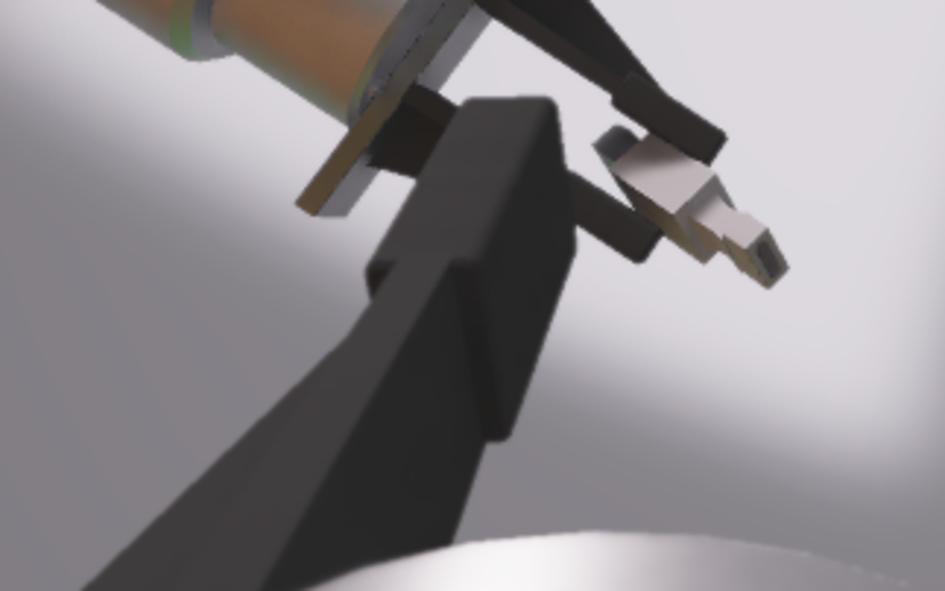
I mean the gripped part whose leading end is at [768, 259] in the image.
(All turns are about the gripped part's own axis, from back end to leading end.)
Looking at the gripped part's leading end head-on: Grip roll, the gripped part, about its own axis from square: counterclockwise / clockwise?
clockwise
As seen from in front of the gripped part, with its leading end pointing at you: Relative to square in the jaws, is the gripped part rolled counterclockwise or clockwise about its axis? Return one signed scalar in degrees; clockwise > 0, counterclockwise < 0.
+18
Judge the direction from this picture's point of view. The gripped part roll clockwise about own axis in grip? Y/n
yes
